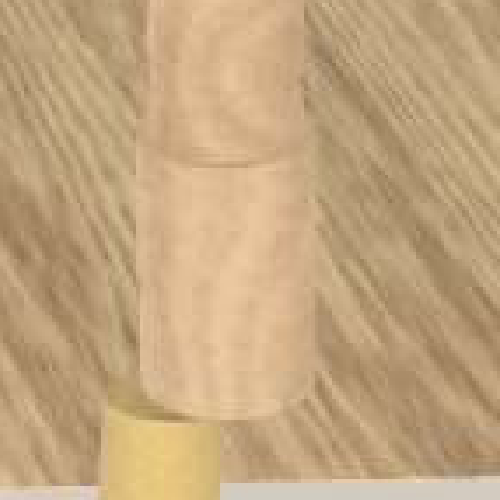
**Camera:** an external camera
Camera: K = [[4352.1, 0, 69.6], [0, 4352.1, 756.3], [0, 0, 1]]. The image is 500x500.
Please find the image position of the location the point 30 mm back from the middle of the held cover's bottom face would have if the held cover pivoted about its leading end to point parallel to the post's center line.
(257, 23)
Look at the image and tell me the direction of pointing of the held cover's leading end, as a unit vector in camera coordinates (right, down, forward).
[0.02, 0.85, 0.53]
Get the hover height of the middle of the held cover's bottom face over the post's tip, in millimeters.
1.5 mm
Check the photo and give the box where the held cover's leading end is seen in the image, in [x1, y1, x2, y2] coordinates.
[141, 343, 314, 423]
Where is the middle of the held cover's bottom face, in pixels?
(227, 382)
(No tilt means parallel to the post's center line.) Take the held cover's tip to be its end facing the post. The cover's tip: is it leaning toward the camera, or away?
away
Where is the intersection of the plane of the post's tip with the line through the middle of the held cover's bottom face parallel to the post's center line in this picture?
(226, 400)
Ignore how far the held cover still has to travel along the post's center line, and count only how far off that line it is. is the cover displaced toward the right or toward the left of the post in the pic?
toward the right
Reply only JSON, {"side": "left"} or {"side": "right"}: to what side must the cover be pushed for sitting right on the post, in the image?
{"side": "left"}
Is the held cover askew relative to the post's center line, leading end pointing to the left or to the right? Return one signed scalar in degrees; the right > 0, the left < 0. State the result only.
4
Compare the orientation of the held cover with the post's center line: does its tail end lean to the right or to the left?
Left
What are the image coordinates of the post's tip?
(166, 397)
